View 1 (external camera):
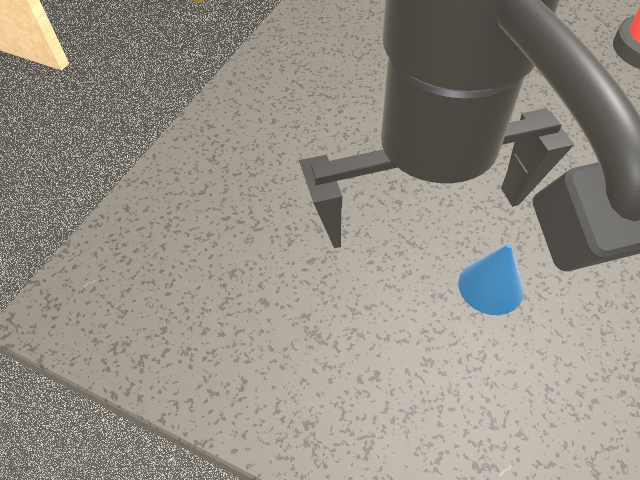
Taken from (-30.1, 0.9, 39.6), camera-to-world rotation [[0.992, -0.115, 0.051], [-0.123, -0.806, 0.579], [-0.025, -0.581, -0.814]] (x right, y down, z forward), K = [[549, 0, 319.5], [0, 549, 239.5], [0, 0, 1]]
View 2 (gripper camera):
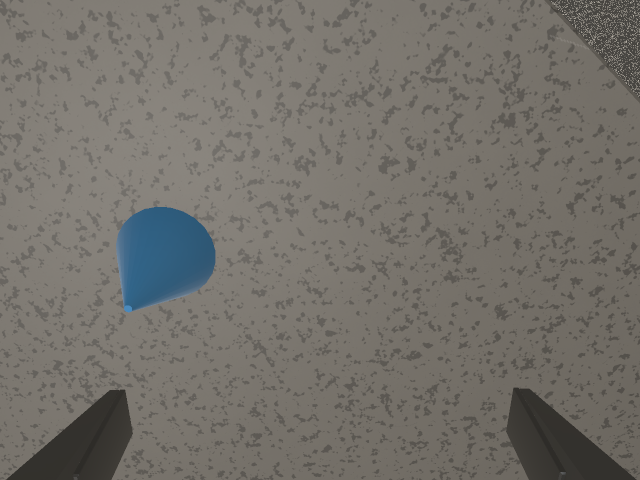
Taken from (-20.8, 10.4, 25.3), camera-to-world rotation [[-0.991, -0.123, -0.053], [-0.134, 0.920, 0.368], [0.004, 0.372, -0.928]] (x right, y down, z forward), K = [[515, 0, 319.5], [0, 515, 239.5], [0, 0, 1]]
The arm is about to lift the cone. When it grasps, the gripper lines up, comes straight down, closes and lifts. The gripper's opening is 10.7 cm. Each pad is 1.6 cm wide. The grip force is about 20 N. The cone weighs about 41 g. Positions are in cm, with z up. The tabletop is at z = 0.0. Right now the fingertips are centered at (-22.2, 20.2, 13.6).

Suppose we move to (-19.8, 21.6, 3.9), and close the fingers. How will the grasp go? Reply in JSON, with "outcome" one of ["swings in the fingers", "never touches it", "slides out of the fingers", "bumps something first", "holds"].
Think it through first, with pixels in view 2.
Open fingertips: (148, 287) and (379, 286)
Their height above the table: 3.9 cm
Way in: a finger hits the cone at (132, 310).
Answer: {"outcome": "bumps something first"}

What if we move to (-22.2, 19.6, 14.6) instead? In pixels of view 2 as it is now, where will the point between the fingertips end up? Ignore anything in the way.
(322, 417)
